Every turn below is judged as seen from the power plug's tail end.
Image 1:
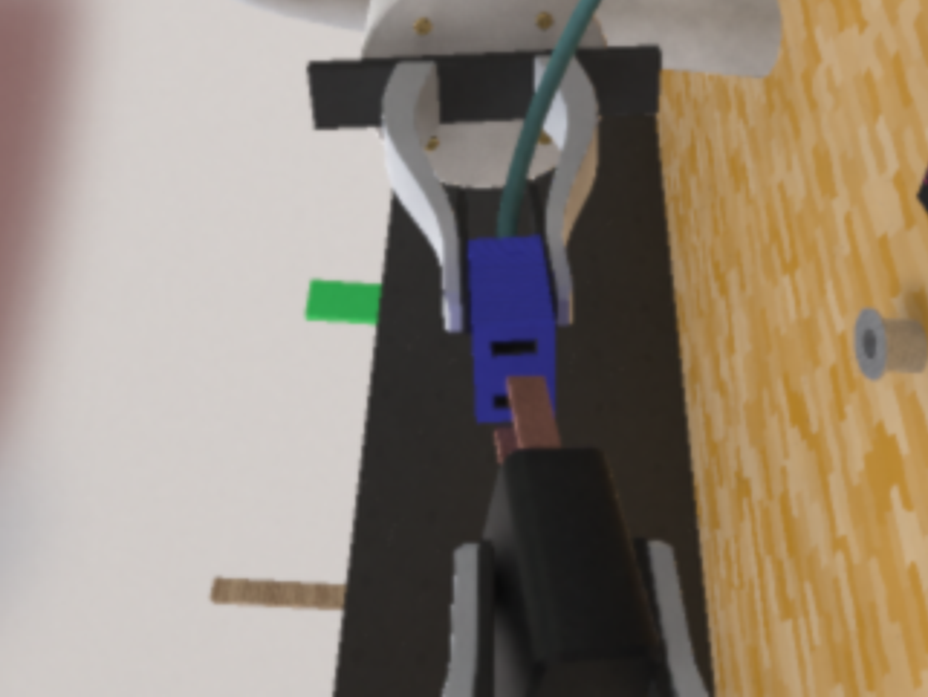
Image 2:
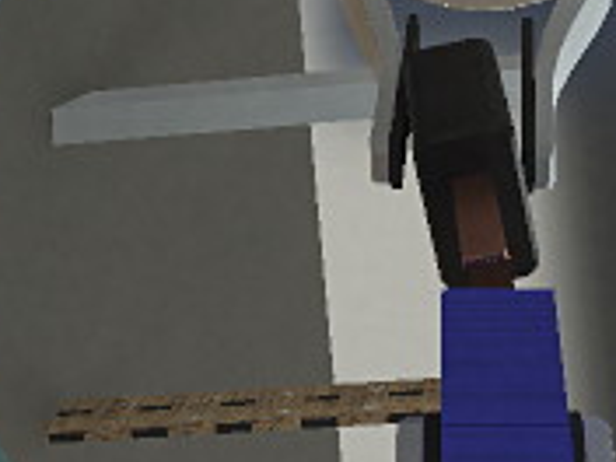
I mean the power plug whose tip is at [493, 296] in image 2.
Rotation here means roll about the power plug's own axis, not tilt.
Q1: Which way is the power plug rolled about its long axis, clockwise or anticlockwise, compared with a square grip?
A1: clockwise

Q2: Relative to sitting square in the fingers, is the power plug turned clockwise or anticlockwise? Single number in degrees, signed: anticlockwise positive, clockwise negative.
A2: -11
